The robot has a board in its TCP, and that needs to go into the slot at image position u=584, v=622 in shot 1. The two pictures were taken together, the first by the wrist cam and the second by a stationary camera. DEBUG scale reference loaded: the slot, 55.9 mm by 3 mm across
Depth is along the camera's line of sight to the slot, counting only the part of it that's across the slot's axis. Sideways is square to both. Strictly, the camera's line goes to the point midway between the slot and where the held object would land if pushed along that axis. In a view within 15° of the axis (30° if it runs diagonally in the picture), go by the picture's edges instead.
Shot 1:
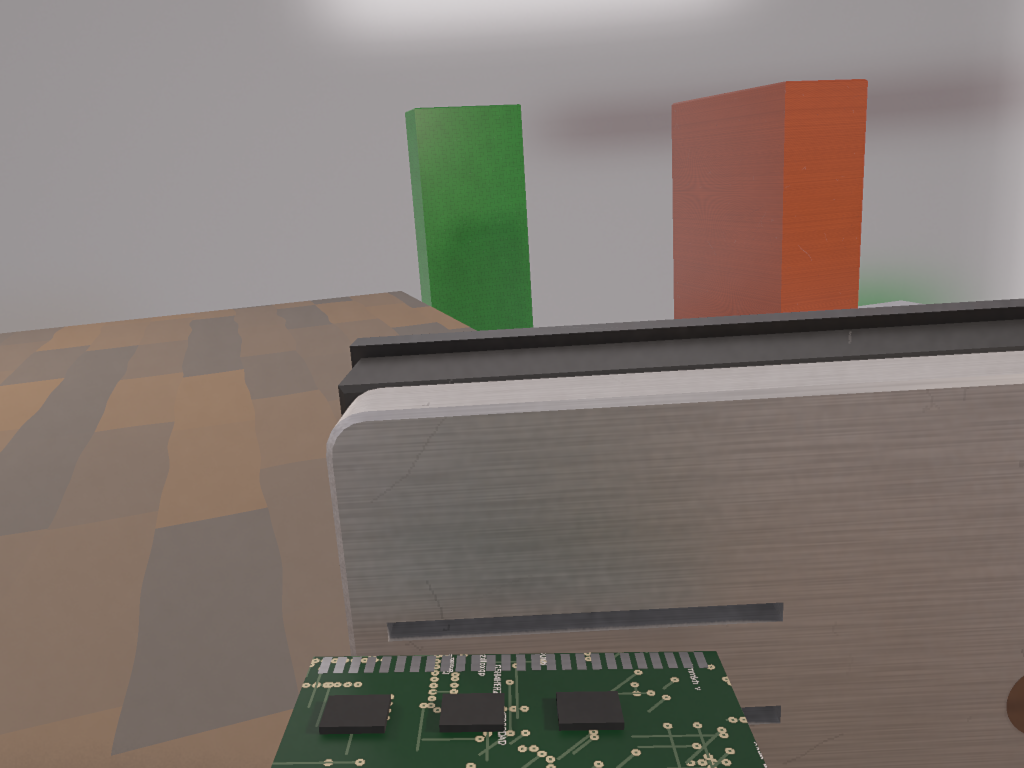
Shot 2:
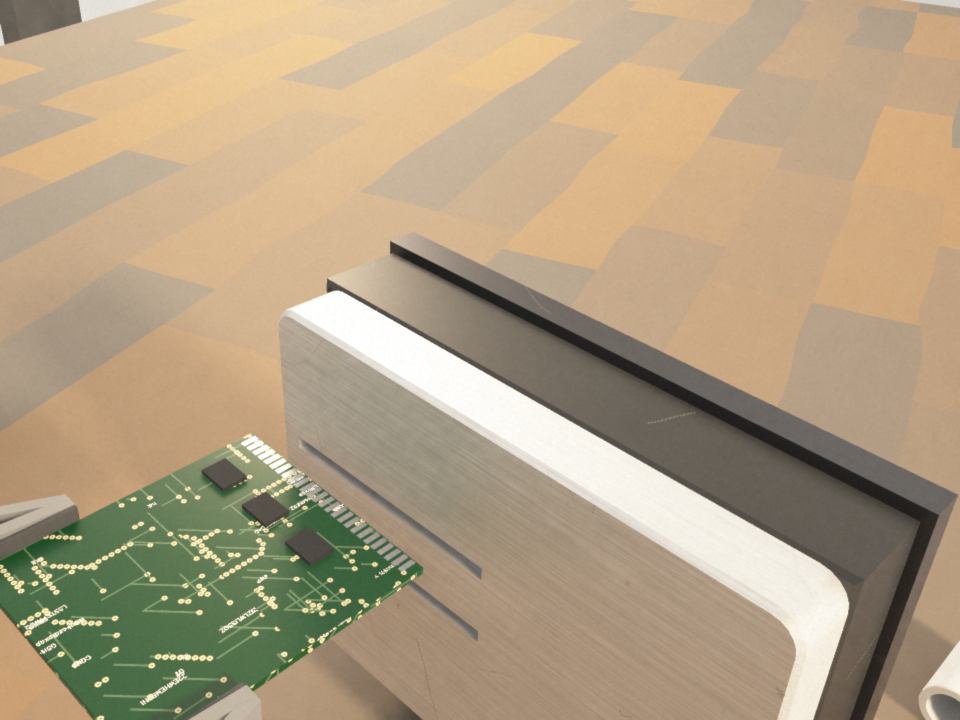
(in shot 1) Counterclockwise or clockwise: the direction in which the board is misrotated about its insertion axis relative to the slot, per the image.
clockwise

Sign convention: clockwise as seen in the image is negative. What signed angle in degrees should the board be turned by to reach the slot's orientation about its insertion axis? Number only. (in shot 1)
3

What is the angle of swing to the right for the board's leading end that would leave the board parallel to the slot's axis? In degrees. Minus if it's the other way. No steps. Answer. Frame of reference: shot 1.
+1

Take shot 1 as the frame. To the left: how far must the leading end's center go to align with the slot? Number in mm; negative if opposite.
-10

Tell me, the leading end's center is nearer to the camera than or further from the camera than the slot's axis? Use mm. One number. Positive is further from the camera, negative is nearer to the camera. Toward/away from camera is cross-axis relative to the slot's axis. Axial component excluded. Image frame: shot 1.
+2
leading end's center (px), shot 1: [515, 658]
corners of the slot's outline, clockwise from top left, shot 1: [386, 622], [783, 602], [783, 621], [388, 641]
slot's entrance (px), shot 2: [383, 503]
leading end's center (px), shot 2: [332, 498]
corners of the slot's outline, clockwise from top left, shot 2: [298, 436], [481, 568], [481, 580], [299, 447]
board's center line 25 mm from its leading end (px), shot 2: [230, 557]
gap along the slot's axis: 5 mm
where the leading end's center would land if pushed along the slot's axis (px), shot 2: [352, 487]
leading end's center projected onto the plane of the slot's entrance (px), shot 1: [515, 636]
